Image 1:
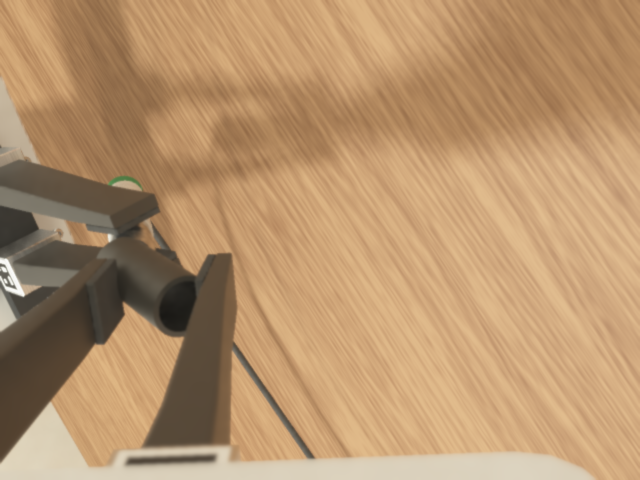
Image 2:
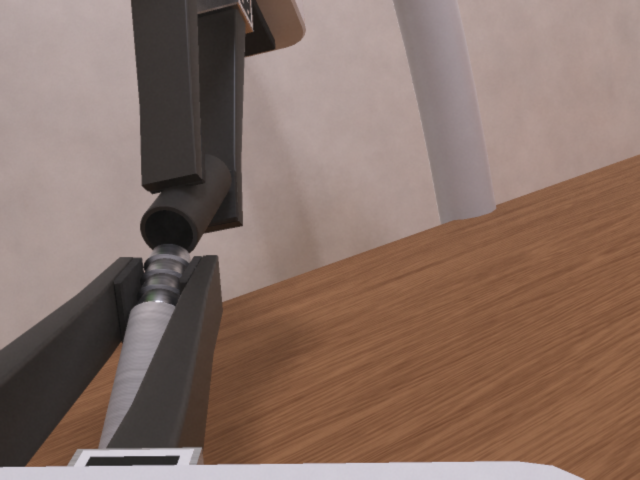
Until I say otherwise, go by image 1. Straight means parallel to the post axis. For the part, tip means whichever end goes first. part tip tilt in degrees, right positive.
-21.2
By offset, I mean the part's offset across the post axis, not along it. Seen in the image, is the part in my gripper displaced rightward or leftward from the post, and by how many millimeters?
Leftward, 4 mm
